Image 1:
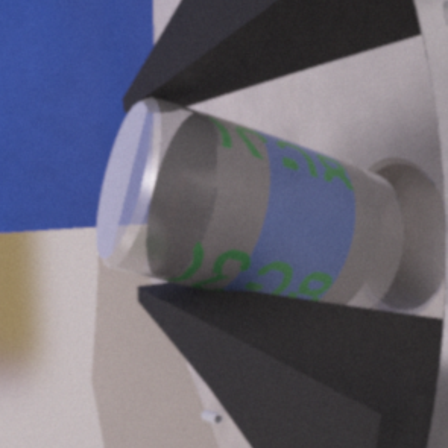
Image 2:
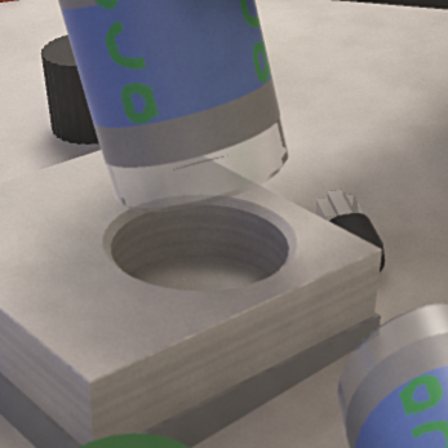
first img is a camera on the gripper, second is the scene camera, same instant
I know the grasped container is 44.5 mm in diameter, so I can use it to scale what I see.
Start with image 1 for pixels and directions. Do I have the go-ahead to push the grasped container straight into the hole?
Not yet. Tilt the grasped container's rear end 18 degrees toward the bottom of the picture, pivoting on its leading end. Shift the grasped container 1 mm toward the top of the picture. Then push it straight in.
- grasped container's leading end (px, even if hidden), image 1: (358, 247)
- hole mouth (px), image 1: (394, 238)
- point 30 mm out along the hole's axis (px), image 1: (327, 248)
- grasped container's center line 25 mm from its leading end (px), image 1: (297, 228)
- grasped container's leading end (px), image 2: (203, 181)
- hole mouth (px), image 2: (199, 239)
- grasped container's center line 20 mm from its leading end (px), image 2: (183, 104)
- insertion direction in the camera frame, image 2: [0.00, 0.84, 0.55]
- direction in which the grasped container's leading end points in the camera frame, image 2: [0.25, 0.90, 0.37]
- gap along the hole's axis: 17 mm
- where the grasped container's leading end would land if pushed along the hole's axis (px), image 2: (202, 240)
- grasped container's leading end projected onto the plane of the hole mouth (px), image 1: (394, 241)

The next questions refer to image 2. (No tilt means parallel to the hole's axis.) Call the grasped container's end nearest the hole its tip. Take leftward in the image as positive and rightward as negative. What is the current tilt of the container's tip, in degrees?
-15°
